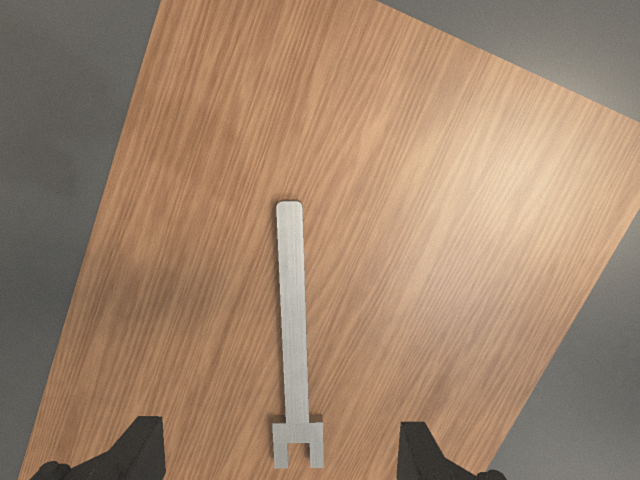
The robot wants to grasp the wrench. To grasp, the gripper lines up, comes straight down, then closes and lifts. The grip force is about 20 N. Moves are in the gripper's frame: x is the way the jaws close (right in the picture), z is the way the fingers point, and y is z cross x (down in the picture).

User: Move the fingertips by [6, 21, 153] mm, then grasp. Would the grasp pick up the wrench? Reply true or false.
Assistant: false

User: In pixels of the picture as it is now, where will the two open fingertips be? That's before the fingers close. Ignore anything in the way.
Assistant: [251, 320] and [364, 323]

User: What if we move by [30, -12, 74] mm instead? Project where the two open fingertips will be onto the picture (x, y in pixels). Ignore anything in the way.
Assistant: [273, 325] and [430, 328]

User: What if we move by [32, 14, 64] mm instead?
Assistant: [274, 381] and [435, 384]

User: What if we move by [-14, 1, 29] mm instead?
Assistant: [155, 397] and [351, 401]

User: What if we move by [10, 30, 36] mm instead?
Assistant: [219, 446] and [400, 450]

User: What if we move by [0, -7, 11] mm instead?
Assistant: [173, 406] and [394, 411]
